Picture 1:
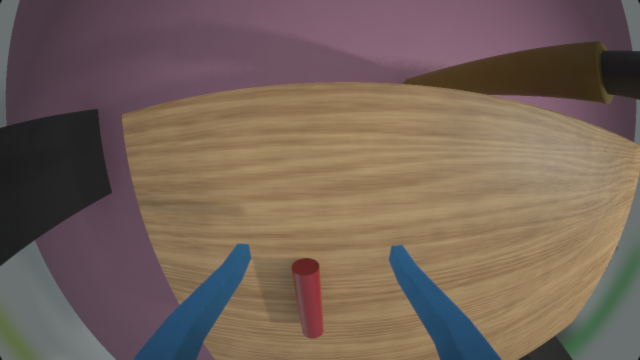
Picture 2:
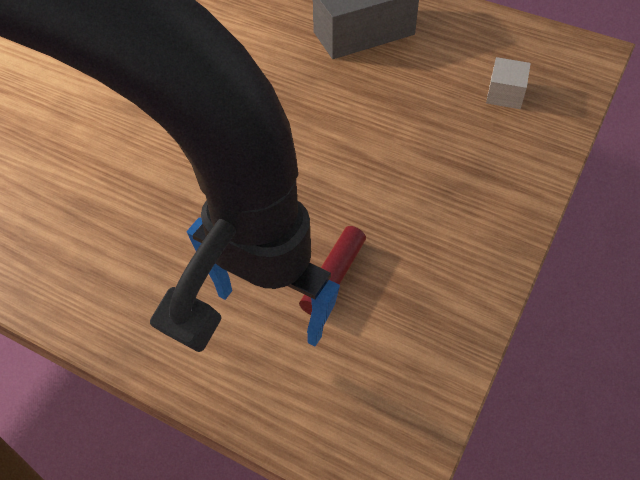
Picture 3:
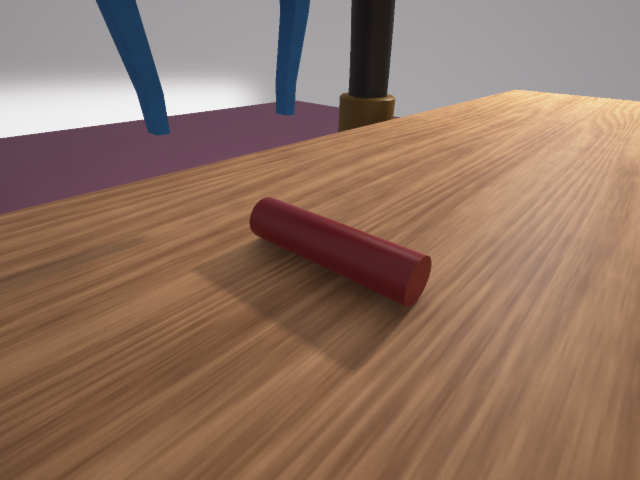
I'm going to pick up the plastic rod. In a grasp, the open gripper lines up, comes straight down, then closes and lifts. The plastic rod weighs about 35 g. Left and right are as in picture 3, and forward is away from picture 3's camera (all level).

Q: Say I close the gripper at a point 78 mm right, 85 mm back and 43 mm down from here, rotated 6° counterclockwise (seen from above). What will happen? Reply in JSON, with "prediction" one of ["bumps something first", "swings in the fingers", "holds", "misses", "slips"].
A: {"prediction": "holds"}
